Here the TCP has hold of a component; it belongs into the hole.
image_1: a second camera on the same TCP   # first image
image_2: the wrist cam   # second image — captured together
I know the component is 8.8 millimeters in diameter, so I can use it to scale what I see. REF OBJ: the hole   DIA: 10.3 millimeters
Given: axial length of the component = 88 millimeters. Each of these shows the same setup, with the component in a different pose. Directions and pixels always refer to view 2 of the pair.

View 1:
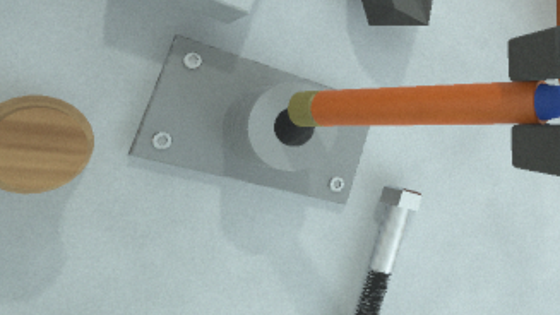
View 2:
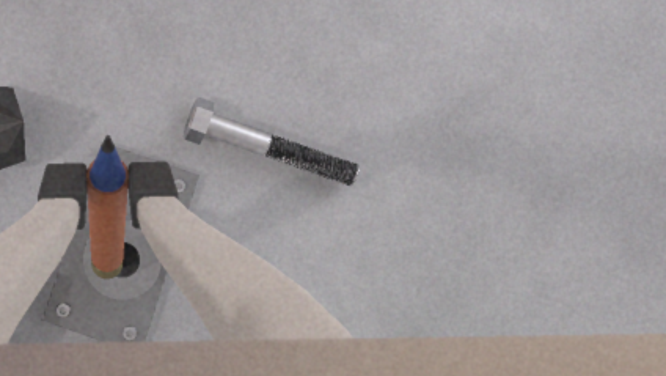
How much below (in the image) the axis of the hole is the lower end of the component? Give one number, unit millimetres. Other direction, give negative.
0.6
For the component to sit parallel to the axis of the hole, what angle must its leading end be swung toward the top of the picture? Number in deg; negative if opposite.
23

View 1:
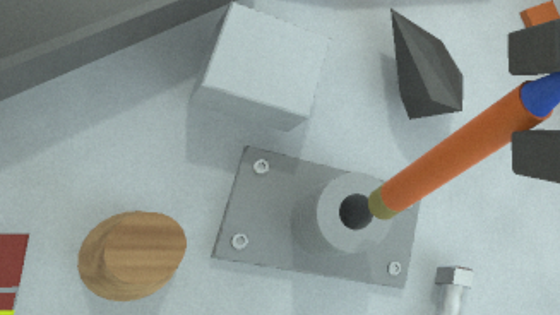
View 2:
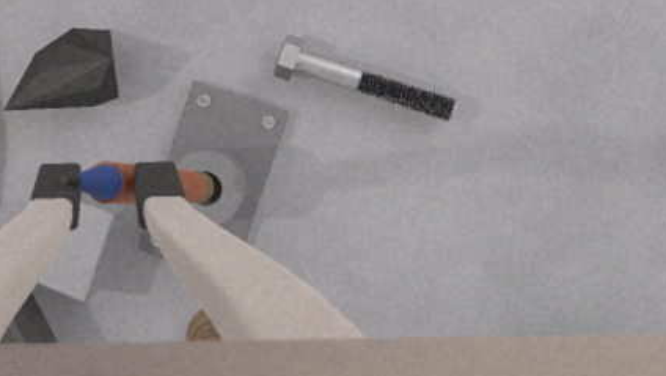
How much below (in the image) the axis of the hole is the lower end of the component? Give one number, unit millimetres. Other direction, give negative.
-1.4
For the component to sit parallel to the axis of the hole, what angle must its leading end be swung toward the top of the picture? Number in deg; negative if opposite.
4

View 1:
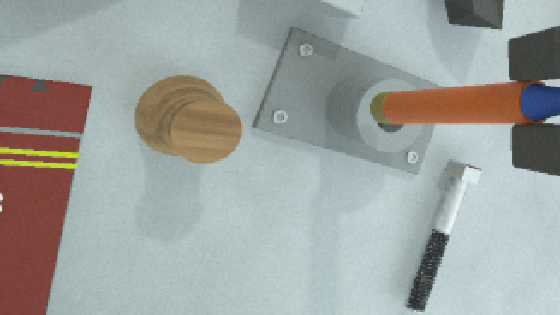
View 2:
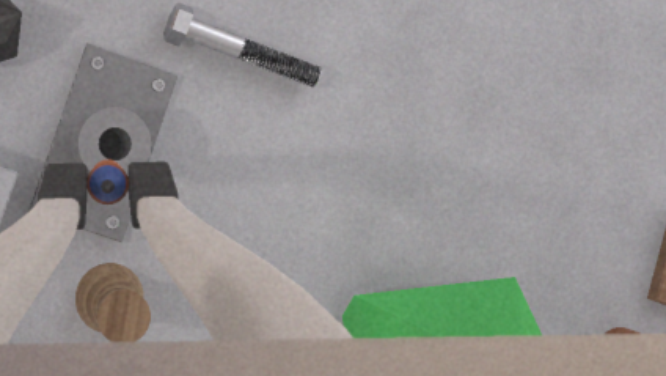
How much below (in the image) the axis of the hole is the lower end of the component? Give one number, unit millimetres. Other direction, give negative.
8.9
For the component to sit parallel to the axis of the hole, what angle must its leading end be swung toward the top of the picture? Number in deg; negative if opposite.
0

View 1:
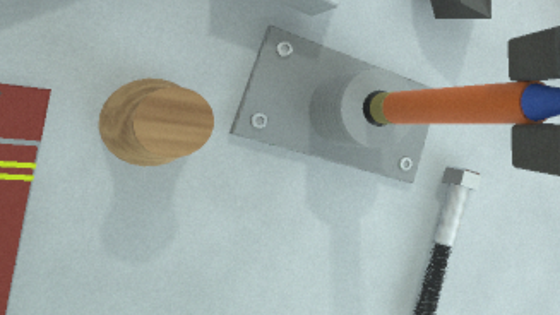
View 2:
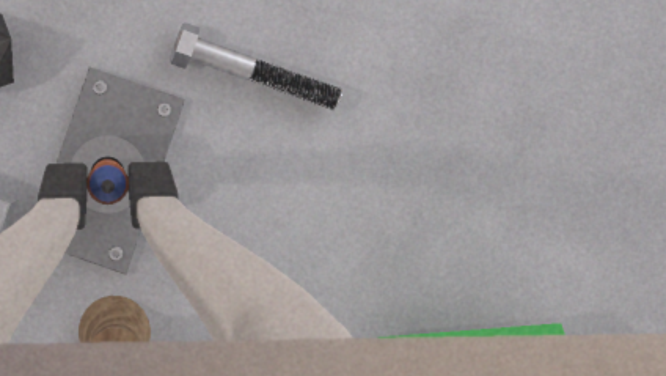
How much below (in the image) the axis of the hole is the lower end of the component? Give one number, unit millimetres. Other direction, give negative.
0.0
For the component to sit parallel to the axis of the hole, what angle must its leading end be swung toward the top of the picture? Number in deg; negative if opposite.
0

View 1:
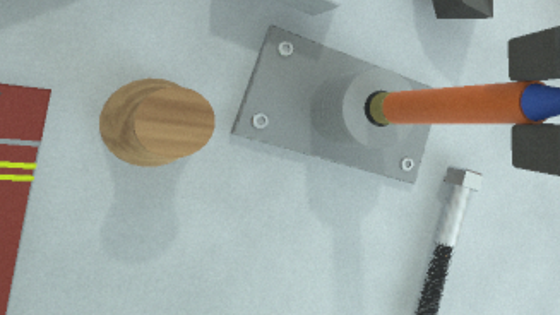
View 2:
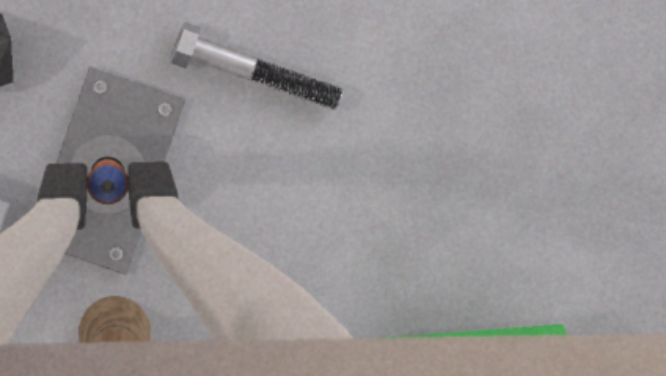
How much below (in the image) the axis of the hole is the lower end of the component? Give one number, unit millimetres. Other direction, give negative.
0.0
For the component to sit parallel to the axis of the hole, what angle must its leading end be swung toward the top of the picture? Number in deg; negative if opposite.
0
